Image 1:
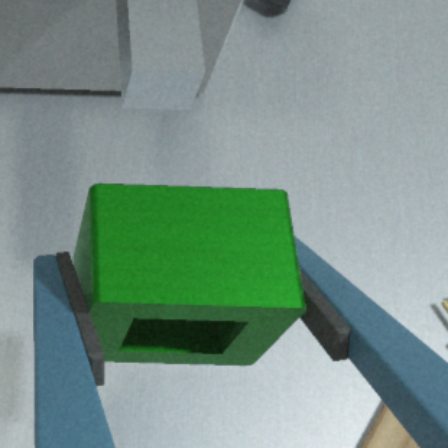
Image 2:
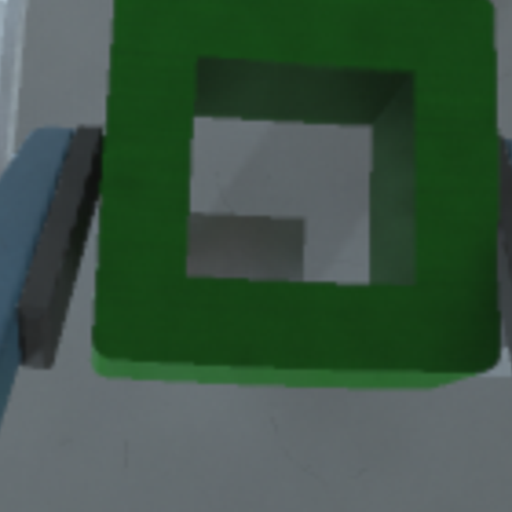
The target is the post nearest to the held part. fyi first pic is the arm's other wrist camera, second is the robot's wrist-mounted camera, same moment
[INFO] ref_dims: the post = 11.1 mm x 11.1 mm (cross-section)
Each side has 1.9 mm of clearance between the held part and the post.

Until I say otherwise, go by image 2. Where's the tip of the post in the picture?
(242, 274)
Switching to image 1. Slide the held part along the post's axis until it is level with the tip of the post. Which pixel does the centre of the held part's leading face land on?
(160, 95)
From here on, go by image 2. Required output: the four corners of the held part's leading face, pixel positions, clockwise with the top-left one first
(110, 39), (441, 60), (443, 390), (89, 376)
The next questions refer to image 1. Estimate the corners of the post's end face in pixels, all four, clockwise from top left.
(132, 69), (205, 71), (190, 110), (122, 108)
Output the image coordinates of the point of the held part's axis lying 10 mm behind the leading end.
(176, 292)
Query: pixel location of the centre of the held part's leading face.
(171, 226)
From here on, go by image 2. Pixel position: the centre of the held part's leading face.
(273, 215)
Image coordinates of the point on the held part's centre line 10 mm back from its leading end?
(291, 189)
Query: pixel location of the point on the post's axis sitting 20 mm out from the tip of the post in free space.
(267, 238)
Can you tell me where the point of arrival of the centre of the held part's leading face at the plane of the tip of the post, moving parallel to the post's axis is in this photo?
(244, 259)
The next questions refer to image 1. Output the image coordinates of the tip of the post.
(162, 90)
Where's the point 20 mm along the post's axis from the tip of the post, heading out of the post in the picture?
(172, 206)
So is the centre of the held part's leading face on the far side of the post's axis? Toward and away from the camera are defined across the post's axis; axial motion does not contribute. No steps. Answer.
yes
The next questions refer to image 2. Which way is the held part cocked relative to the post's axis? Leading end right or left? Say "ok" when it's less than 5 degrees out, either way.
ok
